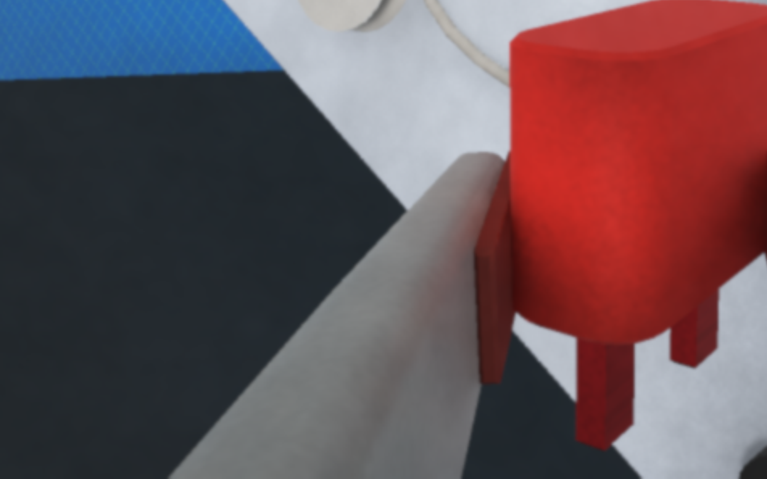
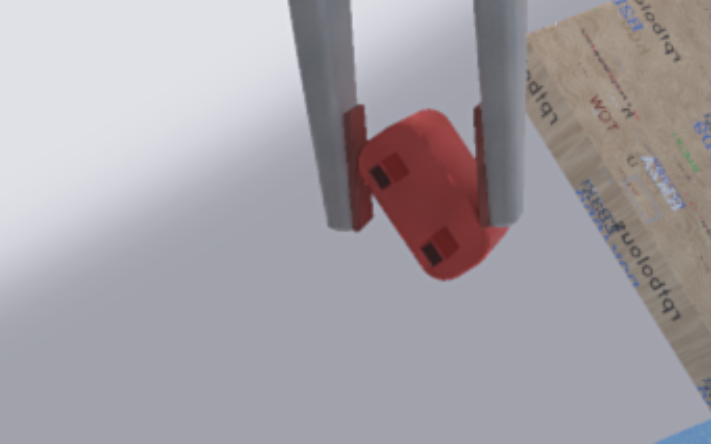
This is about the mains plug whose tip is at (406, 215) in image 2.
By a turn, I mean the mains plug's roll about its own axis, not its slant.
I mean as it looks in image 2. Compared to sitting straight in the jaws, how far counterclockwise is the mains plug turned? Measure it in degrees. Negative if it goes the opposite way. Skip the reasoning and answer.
31
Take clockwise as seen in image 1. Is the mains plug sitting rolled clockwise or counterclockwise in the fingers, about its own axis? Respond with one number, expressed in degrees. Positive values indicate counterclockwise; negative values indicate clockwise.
-31
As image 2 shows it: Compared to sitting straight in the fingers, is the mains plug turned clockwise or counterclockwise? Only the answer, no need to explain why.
counterclockwise
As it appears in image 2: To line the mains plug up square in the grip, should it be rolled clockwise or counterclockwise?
clockwise
